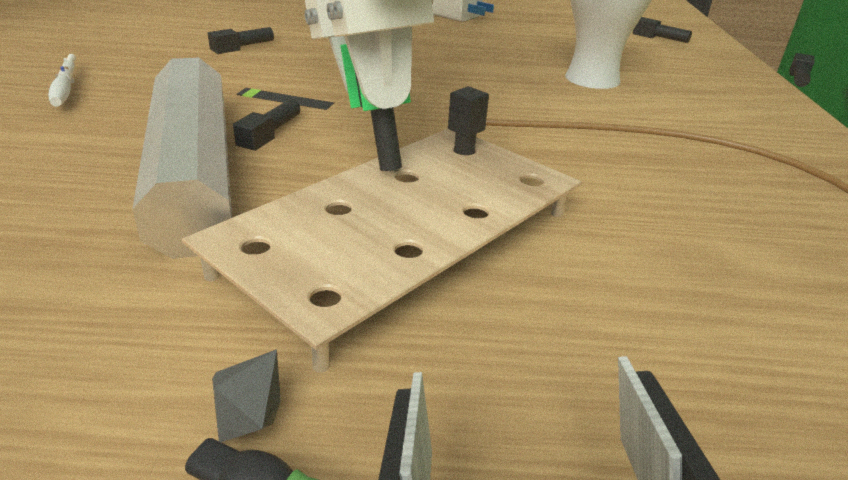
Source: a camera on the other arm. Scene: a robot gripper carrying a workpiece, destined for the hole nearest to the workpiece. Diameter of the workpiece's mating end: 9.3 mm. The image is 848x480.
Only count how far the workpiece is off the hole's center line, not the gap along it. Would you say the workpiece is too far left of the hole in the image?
Yes
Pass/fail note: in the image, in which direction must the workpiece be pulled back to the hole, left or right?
Right
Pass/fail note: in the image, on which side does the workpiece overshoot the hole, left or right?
Left
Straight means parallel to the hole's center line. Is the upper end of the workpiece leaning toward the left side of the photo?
Yes
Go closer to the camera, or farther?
Closer.
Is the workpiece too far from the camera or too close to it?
Too far from the camera, by 3.1 mm.
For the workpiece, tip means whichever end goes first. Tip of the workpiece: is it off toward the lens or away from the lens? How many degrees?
Toward the lens, 15°
